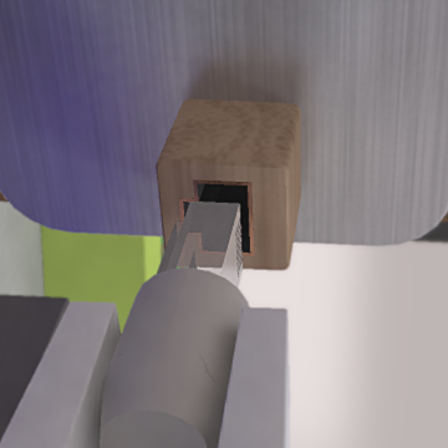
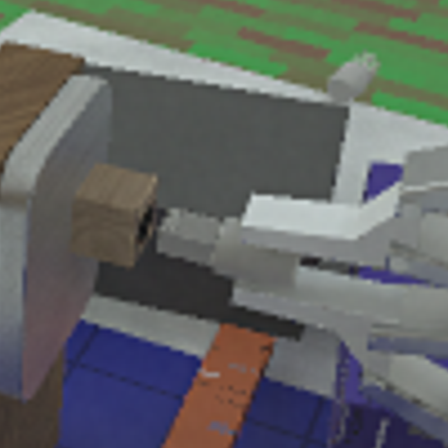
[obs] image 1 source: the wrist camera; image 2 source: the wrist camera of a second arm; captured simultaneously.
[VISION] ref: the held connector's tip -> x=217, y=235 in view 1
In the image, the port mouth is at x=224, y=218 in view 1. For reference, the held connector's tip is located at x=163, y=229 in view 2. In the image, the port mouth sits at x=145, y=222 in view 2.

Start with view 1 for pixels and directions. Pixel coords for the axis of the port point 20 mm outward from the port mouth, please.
x=196, y=319

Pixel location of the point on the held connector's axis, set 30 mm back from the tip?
x=165, y=413

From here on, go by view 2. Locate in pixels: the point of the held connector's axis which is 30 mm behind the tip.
x=278, y=259

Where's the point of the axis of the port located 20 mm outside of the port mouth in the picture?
x=221, y=241

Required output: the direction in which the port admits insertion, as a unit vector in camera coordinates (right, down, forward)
[-0.90, -0.23, 0.37]

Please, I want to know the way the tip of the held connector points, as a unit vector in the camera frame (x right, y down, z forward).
[-0.90, -0.24, 0.37]

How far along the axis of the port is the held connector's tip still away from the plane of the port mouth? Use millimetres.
5.0 mm

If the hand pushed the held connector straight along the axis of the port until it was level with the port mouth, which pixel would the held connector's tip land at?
x=144, y=224

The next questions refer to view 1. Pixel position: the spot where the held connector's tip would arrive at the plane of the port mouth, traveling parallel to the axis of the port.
x=223, y=213

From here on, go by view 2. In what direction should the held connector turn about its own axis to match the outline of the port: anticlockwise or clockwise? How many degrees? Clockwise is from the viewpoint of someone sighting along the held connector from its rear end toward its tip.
0°

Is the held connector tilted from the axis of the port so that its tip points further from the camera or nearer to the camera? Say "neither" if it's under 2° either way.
neither

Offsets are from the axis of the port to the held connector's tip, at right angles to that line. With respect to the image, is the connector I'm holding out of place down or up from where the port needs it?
down

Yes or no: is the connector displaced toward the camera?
Yes

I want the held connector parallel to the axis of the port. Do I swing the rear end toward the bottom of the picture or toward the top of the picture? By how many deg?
0°
